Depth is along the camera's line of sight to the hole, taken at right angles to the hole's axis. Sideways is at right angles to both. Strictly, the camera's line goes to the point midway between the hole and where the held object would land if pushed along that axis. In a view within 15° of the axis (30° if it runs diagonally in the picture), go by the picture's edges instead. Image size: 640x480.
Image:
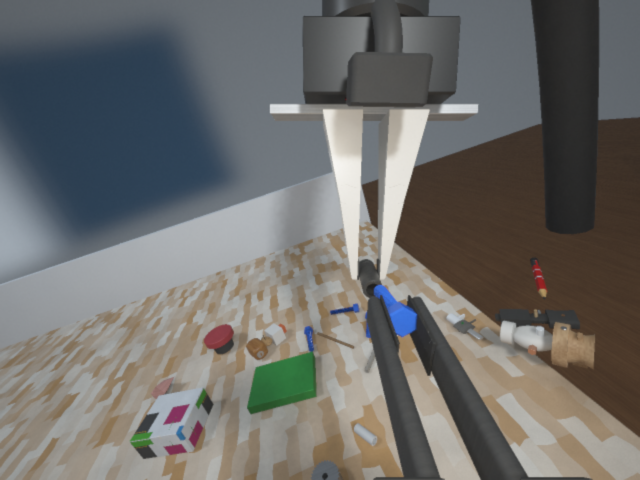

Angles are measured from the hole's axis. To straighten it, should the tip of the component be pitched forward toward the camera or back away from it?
The tip should be pitched forward toward the camera.
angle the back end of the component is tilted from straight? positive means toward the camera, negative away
+11.8°
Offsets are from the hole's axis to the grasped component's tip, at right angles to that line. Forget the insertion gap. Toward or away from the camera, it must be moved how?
Away from the camera
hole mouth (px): (373, 289)
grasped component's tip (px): (380, 291)
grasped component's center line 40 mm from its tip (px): (398, 316)
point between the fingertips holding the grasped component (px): (393, 309)
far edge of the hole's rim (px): (375, 295)
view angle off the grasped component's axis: 21.1°
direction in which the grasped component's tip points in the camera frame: [-0.02, -0.12, 0.99]
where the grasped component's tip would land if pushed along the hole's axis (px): (376, 280)
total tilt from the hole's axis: 13.1°
